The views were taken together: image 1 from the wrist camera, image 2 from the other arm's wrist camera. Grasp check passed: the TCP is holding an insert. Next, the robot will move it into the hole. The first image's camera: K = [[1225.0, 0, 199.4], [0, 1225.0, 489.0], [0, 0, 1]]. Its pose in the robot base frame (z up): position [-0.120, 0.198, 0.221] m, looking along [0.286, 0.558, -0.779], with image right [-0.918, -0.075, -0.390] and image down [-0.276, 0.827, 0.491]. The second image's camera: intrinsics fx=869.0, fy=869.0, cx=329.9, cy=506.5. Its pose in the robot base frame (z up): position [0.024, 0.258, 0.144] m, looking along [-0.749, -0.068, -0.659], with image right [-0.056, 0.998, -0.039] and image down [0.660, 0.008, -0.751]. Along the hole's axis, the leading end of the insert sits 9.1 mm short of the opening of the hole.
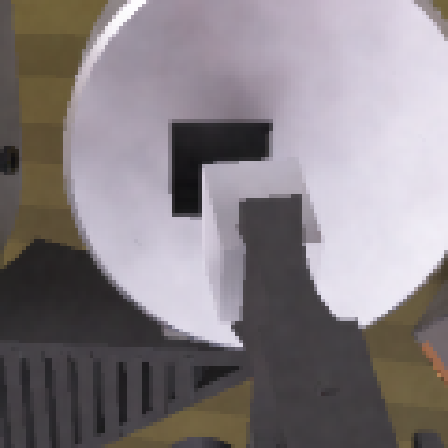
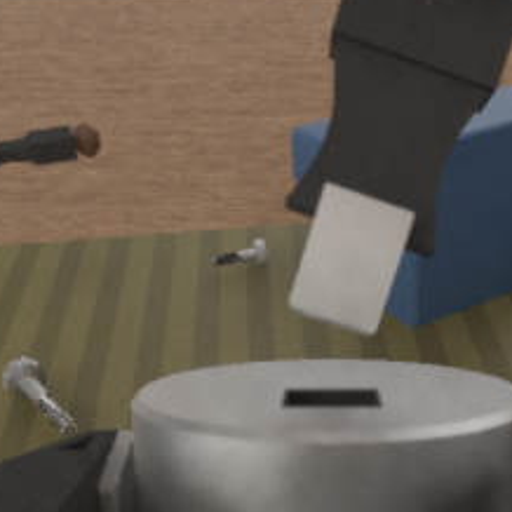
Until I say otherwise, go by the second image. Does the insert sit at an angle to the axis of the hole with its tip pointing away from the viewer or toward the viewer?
Toward
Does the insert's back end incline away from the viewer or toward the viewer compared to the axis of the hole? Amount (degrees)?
Away, 9 degrees
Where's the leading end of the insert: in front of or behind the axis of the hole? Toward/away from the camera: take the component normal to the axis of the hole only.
Behind
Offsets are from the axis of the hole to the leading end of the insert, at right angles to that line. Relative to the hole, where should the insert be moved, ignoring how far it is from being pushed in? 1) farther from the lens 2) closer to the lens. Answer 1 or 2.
2
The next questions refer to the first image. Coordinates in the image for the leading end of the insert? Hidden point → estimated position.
(246,196)
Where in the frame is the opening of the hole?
(220,170)
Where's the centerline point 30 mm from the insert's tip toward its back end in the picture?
(296,385)
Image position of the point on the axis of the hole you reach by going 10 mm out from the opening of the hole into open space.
(221,201)
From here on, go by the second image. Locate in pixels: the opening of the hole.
(331,397)
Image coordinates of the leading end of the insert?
(330,321)
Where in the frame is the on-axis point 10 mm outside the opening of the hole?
(331,317)
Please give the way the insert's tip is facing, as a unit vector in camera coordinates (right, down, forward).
[-0.31, 0.94, 0.15]
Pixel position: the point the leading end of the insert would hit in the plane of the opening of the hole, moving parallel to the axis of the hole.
(330,393)
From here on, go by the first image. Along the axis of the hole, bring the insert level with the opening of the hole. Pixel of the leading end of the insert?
(244,169)
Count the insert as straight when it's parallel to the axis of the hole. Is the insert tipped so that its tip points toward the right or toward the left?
Its tip points toward the left.
